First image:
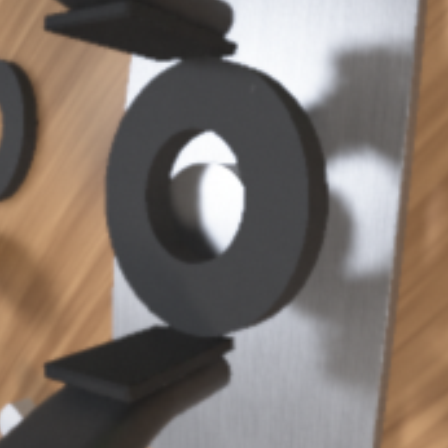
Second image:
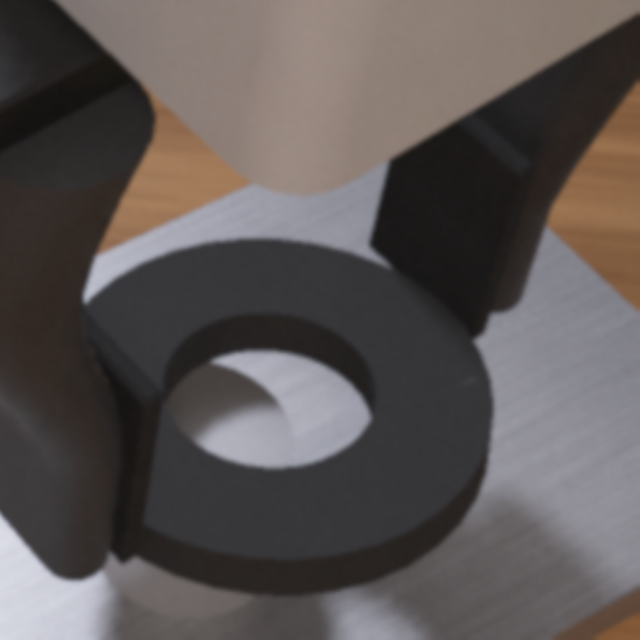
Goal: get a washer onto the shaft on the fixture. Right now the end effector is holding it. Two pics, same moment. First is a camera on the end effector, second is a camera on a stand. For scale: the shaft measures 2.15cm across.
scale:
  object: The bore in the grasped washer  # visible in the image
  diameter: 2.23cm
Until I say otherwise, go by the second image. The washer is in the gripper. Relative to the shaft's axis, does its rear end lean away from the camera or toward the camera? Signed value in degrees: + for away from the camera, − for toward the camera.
4.6
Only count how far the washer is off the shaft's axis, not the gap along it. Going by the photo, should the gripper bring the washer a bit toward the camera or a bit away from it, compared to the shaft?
A bit away from the camera, 0.7 mm.
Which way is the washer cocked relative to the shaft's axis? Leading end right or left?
Right
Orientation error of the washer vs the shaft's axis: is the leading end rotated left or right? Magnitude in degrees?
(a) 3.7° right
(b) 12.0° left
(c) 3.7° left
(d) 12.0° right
a
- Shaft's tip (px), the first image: x=202, y=220
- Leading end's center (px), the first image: x=214, y=196
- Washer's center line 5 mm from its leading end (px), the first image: x=194, y=196
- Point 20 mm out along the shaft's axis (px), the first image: x=127, y=226
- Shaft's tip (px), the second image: x=195, y=436
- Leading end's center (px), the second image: x=266, y=426
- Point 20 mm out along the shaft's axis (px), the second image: x=207, y=318
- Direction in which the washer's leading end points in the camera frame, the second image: [0.09, 0.78, 0.61]
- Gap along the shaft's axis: 4.5 mm
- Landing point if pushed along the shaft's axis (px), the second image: x=263, y=451
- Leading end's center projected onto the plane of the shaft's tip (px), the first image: x=228, y=195
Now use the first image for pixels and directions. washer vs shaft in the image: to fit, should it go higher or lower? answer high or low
low
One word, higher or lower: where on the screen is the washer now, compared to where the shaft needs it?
higher
